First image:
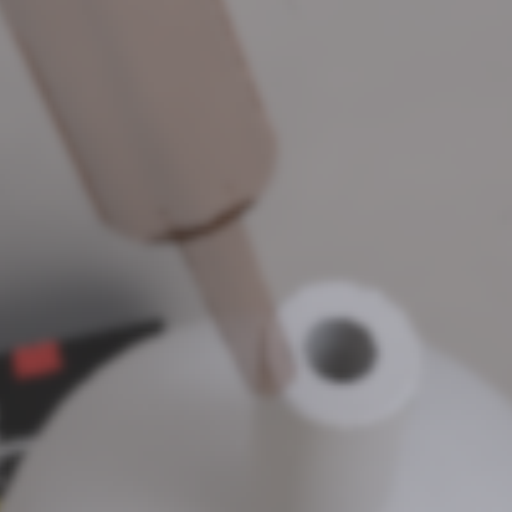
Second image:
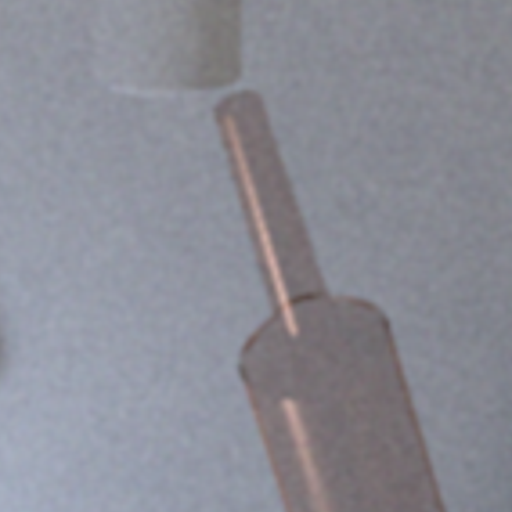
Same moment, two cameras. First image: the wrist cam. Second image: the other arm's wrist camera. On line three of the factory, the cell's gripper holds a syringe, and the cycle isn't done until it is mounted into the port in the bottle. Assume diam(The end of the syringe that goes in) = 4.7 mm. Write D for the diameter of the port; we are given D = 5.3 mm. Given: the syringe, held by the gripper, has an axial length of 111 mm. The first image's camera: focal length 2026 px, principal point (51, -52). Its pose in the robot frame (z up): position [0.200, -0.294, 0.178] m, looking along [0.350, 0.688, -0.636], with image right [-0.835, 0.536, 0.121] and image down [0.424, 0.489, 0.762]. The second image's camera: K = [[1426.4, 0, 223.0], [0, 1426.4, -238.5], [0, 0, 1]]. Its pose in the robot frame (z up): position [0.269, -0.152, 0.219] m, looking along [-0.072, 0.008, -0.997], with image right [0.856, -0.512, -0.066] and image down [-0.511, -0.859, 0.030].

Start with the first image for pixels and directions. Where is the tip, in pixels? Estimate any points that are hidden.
(270, 374)
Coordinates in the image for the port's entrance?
(340, 349)
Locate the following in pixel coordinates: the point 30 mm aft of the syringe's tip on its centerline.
(143, 76)
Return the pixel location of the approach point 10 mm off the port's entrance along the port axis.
(352, 278)
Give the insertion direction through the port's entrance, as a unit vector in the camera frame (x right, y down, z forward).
[0.03, 0.63, 0.78]
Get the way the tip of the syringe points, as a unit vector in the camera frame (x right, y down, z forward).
[0.32, 0.73, 0.61]
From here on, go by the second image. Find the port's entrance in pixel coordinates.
(167, 78)
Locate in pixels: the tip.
(236, 103)
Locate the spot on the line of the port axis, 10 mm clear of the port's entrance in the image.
(167, 208)
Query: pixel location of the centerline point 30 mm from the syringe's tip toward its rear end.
(342, 433)
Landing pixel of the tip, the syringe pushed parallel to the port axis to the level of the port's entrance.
(237, 86)
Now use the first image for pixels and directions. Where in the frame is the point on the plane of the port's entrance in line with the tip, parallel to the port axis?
(269, 382)
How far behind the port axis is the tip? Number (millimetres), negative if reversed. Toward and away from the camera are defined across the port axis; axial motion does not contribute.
-3.5
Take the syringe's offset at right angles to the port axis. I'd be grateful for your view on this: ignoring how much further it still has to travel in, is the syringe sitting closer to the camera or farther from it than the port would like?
closer
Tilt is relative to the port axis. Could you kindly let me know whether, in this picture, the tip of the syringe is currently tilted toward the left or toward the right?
The tip is tilted toward the right.
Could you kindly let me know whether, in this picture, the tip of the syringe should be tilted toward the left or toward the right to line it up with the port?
The tip should be tilted toward the left.
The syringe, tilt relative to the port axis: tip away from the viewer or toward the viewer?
Toward
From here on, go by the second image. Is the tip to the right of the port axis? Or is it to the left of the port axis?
Right
